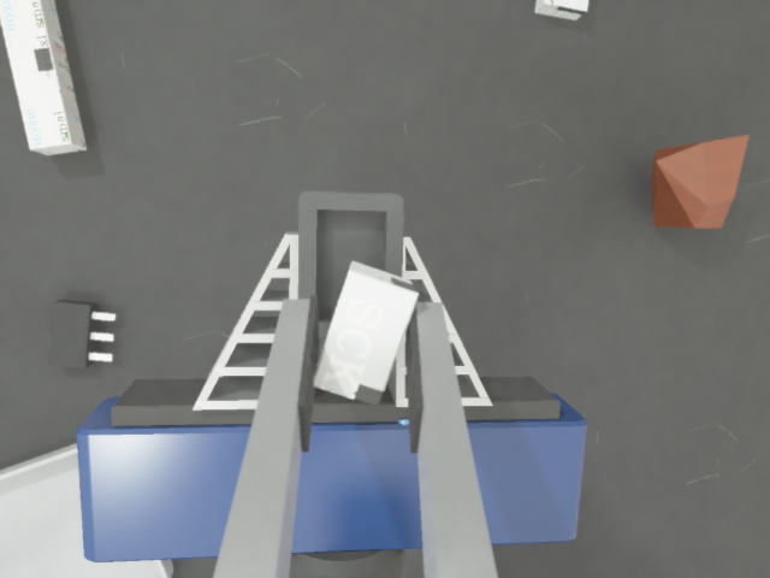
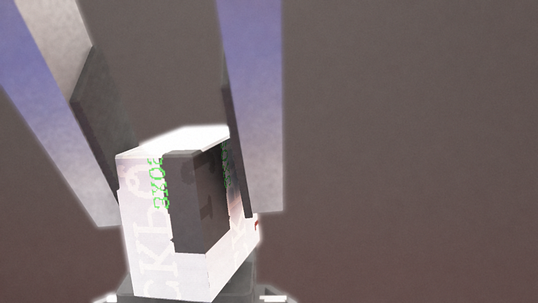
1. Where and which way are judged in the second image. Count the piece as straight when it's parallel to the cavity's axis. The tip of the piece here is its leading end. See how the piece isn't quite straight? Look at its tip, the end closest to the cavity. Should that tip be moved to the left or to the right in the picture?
Left
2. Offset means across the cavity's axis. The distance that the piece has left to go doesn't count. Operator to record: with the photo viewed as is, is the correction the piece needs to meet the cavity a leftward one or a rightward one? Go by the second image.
Leftward
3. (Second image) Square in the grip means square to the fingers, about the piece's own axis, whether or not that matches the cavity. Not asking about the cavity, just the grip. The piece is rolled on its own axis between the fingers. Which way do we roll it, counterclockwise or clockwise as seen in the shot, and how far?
Counterclockwise, 18°
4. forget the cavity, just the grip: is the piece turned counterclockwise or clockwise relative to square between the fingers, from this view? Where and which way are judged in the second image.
clockwise
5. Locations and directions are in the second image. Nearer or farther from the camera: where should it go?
farther
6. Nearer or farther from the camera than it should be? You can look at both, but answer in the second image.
nearer
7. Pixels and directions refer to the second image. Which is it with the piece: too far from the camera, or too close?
Too close to the camera, 14 mm.
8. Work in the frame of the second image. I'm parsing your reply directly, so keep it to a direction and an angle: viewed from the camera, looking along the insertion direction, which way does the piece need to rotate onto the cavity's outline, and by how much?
counterclockwise 18°
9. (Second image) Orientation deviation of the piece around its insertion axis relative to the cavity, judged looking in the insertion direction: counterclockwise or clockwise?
clockwise
